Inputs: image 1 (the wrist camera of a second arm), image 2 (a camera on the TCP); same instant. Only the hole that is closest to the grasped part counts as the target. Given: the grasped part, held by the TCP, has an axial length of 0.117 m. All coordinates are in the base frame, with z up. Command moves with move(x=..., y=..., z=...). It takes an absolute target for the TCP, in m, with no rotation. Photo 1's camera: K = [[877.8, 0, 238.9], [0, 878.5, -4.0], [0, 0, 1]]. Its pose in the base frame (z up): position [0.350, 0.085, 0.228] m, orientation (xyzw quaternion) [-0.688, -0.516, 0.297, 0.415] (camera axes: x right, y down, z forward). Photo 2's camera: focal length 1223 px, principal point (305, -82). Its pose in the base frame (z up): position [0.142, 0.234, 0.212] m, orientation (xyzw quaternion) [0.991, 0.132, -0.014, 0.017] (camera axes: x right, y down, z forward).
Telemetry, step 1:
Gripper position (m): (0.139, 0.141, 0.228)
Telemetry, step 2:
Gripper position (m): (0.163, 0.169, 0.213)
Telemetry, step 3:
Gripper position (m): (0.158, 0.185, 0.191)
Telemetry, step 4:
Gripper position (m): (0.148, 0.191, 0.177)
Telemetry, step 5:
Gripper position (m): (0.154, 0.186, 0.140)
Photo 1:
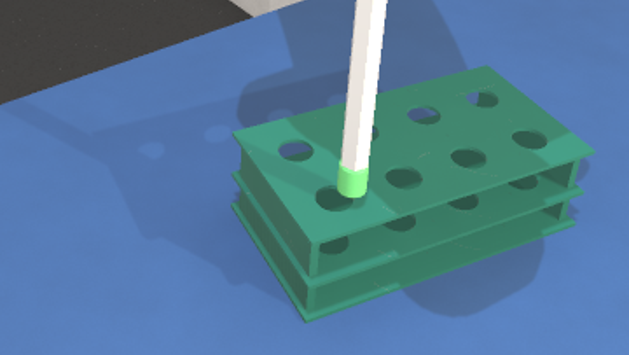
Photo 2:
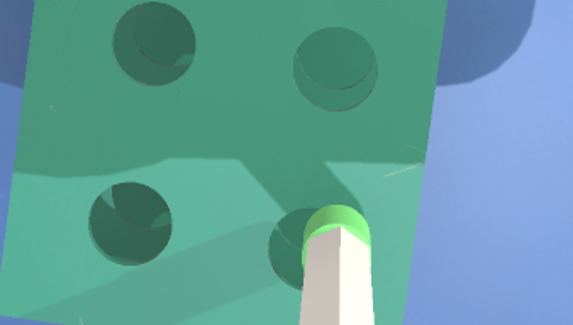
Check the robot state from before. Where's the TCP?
(0.154, 0.186, 0.140)
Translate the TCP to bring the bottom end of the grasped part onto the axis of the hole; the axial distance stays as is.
move(x=0.151, y=0.182, z=0.140)
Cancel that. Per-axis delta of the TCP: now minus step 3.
(-0.004, 0.001, -0.051)
